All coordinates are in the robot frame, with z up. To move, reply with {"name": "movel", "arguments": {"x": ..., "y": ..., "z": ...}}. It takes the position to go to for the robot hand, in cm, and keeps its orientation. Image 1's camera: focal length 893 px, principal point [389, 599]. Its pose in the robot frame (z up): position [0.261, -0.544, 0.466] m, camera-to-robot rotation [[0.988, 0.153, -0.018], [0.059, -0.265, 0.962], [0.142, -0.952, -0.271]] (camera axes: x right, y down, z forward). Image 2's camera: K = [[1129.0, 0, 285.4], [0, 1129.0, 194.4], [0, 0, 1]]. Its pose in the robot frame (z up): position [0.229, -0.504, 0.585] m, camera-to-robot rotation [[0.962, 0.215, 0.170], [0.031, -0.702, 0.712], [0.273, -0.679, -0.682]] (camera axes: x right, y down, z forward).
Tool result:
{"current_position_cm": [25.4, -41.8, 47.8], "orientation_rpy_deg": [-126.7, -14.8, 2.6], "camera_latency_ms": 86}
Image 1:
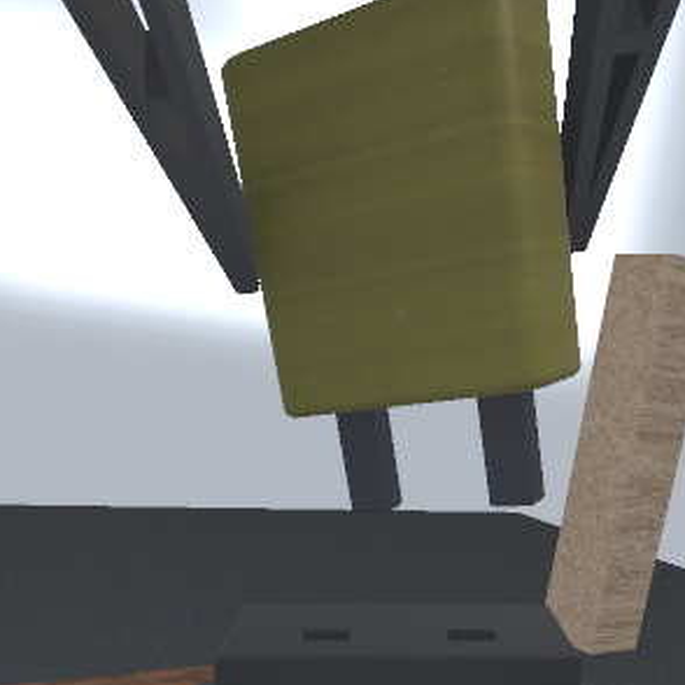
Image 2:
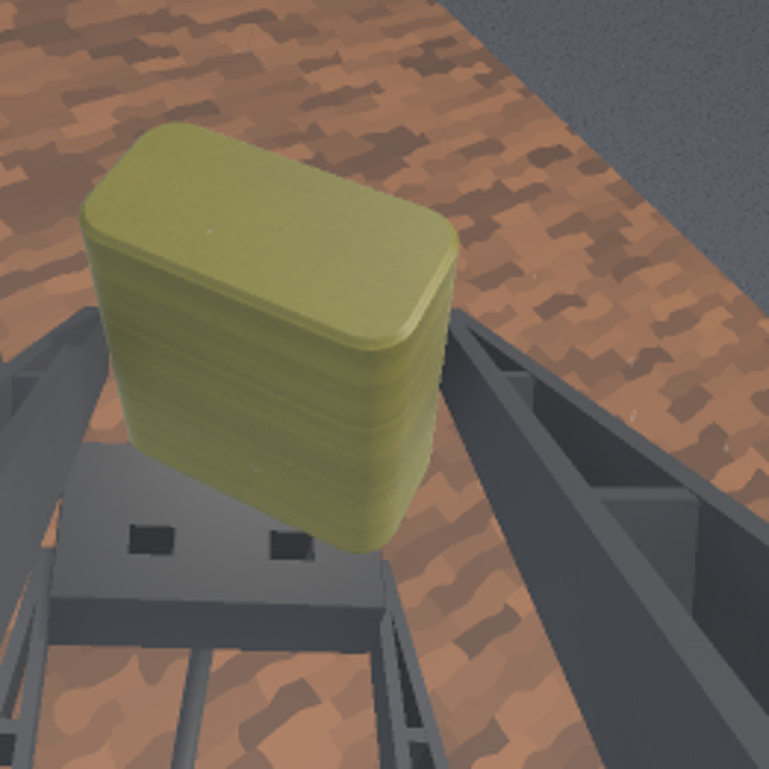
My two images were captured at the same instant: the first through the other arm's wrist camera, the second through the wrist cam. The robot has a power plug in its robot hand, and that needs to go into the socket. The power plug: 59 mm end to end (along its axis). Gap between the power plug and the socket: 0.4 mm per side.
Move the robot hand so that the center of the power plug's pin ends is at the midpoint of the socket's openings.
{"name": "movel", "arguments": {"x": 25.0, "y": -41.5, "z": 45.7}}
